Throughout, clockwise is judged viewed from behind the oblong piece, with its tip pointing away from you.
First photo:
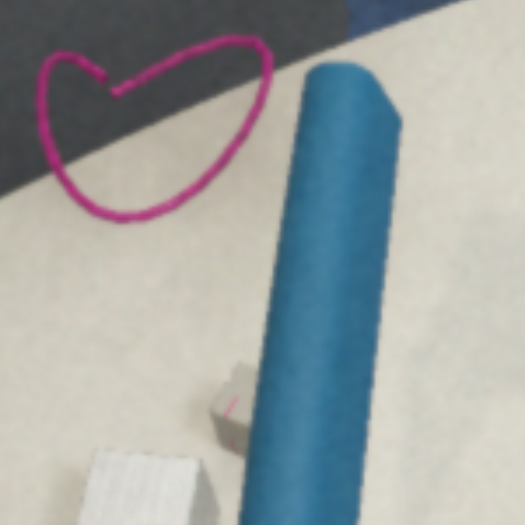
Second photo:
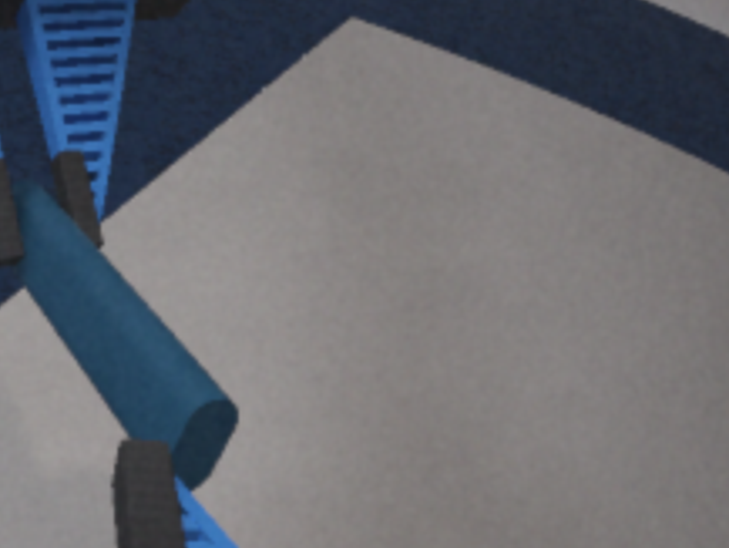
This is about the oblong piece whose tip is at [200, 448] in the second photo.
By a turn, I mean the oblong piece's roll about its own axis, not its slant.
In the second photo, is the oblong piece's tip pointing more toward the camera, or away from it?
toward
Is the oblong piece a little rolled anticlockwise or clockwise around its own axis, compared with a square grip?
anticlockwise
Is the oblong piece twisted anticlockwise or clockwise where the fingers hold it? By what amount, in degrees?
anticlockwise, 21 degrees
